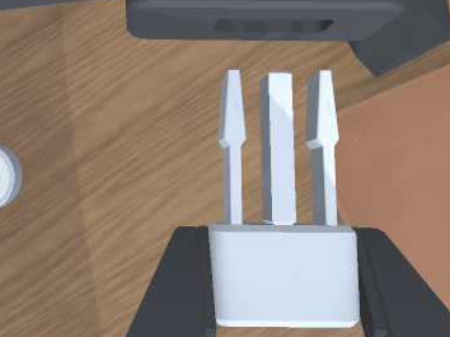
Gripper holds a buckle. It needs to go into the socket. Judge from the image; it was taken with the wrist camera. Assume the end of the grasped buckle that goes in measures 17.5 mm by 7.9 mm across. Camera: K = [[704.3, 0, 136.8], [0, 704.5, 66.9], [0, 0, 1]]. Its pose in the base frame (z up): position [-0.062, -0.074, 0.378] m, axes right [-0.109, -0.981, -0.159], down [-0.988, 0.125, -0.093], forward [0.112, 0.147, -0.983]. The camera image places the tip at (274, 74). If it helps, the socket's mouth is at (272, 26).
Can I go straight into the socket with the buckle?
Yes. It's lined up and straight, so guide it straight in.
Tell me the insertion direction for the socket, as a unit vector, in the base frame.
[0.99, -0.10, -0.09]
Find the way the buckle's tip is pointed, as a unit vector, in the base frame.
[0.99, -0.10, -0.09]
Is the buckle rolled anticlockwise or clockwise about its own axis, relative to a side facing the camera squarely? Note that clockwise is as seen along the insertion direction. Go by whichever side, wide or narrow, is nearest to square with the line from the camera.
Clockwise
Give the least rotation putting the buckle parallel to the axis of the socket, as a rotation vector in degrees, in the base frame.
[0, 0, 0]
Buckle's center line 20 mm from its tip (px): (278, 203)
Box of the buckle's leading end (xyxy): [222, 69, 331, 79]
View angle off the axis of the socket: 76°
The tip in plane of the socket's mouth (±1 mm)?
No
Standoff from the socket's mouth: 8.0 mm
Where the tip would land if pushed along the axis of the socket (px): (273, 25)
